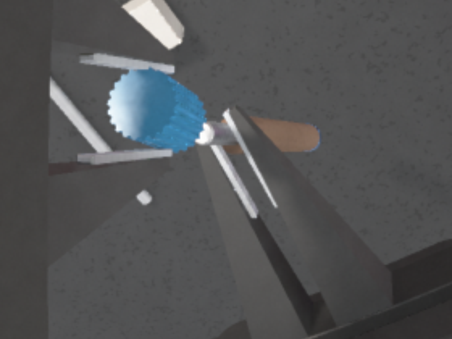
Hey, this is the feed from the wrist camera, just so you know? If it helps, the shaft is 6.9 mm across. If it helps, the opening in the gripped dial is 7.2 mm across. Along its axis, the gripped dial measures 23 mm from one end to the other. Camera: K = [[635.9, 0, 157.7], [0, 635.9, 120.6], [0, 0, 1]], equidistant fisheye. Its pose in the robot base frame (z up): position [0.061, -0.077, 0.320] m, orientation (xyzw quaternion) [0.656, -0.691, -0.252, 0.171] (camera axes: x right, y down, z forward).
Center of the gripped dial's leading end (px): x=175, y=120
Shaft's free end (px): x=201, y=133
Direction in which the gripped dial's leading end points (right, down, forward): [0.35, 0.17, 0.92]
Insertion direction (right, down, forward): [0.44, 0.03, 0.90]
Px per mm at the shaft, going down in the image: 3.5
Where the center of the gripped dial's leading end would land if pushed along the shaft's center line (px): x=206, y=122
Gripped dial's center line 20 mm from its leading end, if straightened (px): x=138, y=117
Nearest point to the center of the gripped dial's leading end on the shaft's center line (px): x=170, y=131
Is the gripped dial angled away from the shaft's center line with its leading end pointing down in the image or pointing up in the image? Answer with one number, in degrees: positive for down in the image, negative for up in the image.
8
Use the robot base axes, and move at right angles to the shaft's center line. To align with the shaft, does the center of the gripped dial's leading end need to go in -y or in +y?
+y
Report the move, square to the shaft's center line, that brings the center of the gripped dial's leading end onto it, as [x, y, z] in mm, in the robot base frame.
[-2.6, 1.2, 1.4]
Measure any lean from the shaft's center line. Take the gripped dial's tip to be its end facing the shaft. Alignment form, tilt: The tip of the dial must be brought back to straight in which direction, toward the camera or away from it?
The tip must be brought back 5° toward the camera.
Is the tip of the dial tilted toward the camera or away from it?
away
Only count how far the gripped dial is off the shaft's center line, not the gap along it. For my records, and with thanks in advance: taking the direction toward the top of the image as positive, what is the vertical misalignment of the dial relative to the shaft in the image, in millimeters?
+3.0 mm
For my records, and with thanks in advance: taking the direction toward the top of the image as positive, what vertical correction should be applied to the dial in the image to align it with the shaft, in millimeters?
-3.0 mm
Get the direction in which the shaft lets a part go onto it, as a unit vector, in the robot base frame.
[-0.57, -0.33, -0.75]
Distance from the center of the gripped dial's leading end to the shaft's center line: 3.2 mm
